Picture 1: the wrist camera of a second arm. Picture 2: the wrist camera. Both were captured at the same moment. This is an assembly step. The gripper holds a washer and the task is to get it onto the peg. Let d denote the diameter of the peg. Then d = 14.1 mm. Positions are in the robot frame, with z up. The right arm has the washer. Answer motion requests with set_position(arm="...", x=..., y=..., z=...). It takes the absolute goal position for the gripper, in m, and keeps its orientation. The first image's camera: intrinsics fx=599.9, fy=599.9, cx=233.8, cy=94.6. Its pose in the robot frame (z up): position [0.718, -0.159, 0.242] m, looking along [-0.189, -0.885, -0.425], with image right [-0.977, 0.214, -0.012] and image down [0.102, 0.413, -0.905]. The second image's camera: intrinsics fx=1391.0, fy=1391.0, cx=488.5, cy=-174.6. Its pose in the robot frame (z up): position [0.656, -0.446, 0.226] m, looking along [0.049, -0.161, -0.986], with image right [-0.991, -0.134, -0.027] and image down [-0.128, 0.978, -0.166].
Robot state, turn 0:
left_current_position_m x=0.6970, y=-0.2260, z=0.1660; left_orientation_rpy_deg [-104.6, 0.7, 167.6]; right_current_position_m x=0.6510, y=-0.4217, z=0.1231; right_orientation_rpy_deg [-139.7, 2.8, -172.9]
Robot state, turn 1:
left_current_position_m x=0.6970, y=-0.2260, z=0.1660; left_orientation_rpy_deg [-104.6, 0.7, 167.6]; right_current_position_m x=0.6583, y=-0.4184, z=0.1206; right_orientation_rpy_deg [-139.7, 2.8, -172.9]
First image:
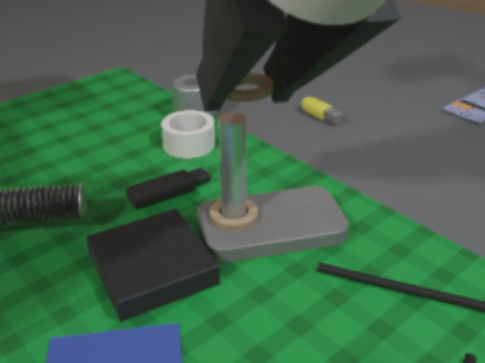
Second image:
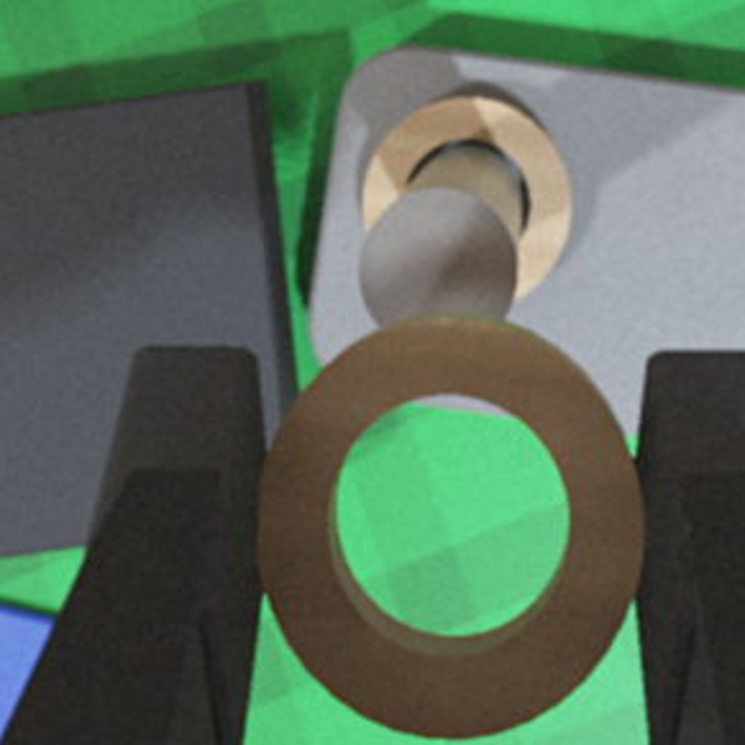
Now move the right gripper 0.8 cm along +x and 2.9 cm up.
set_position(arm="right", x=0.6663, y=-0.4184, z=0.1496)
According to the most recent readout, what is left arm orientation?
[-104.6, 0.7, 167.6]
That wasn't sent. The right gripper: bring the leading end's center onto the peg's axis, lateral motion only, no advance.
set_position(arm="right", x=0.6624, y=-0.4312, z=0.1206)
